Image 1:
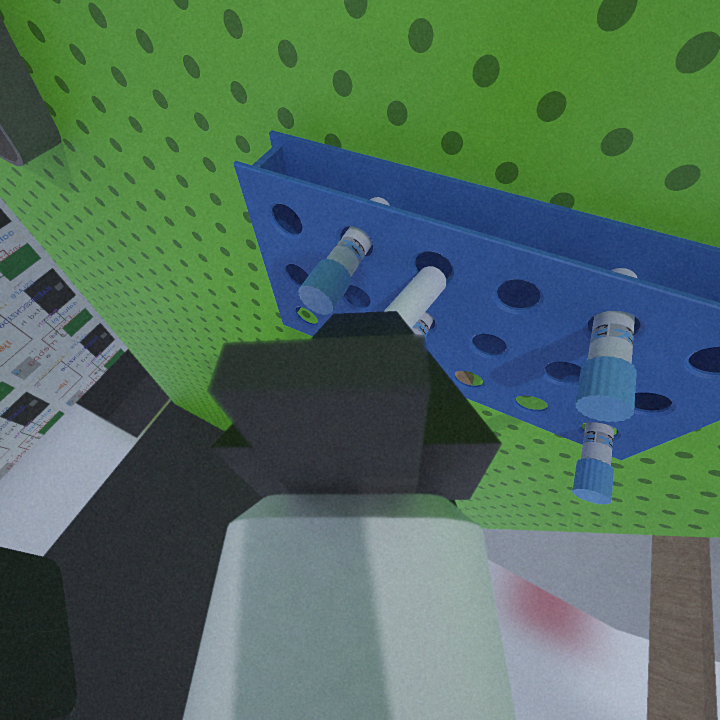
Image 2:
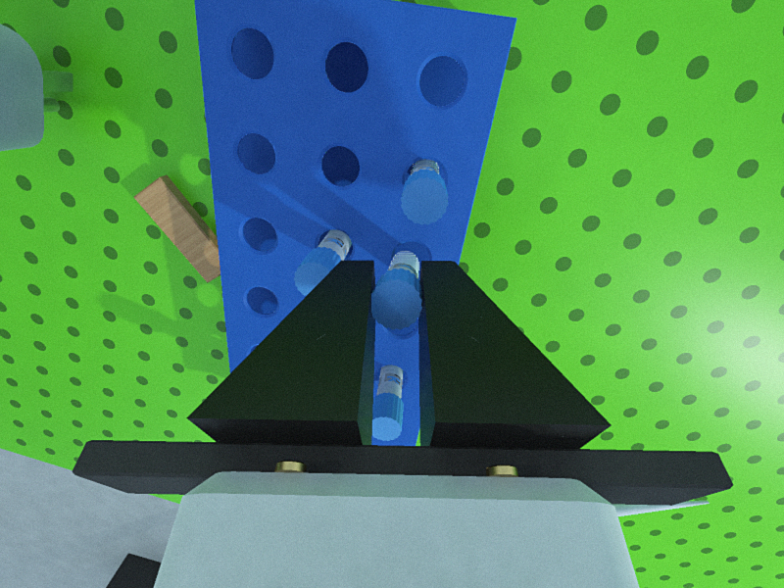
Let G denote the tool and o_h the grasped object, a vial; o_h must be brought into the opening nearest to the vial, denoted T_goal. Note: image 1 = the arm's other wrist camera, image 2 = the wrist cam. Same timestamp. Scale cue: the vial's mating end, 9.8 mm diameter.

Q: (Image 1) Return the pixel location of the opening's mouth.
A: (431, 269)

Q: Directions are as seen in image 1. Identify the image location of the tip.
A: (434, 277)

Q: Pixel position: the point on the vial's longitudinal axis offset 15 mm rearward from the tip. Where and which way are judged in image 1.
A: (409, 306)

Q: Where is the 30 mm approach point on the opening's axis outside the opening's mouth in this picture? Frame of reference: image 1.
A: (397, 338)

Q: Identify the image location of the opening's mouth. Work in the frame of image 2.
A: (411, 259)

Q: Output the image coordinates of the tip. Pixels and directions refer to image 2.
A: (405, 263)

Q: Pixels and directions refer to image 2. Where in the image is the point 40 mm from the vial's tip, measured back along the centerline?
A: (398, 293)

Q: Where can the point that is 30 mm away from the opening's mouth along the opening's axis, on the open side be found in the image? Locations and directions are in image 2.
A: (407, 299)

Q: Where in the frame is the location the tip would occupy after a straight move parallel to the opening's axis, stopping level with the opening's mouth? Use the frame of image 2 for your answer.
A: (405, 262)

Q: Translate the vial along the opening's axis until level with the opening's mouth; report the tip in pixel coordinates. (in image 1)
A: (435, 275)

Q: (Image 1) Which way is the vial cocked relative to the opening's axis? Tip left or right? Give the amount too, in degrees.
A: Right, 11.7°

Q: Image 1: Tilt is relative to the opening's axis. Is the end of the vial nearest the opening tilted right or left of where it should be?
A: right

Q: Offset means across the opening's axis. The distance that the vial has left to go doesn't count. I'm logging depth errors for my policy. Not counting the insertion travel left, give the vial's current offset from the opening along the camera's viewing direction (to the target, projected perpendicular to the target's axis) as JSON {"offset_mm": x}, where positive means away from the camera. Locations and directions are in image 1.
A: {"offset_mm": 1.6}

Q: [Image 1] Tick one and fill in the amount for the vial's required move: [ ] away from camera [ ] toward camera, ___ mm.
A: Toward camera, 1.6 mm

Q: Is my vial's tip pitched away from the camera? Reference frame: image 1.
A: No.

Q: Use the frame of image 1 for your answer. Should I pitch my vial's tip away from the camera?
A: Yes.
